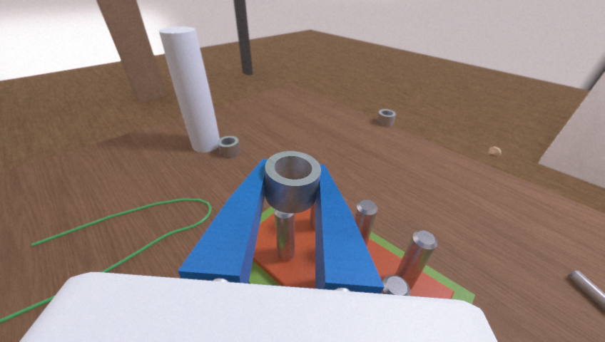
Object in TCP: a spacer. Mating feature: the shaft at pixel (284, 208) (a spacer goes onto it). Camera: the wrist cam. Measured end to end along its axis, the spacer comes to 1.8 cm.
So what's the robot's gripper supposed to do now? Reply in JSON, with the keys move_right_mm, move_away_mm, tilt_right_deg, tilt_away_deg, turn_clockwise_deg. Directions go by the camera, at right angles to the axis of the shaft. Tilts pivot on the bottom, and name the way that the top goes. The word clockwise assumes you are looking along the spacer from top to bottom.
{"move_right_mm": -3.9, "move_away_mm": 22.6, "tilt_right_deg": -4, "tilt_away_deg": 1, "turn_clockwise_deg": 0}
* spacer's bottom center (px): x=290, y=194
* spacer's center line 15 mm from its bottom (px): x=292, y=172
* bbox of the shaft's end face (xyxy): [276, 202, 292, 214]
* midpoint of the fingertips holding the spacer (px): x=292, y=171
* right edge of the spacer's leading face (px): x=315, y=195
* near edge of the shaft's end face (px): x=284, y=214
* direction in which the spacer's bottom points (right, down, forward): [-0.10, 0.77, 0.63]
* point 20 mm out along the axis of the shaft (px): x=283, y=186
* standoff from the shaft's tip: 34 mm
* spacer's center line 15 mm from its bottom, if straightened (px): x=290, y=172
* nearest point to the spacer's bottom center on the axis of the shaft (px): x=282, y=168
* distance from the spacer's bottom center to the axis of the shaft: 23 mm
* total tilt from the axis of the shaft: 5°
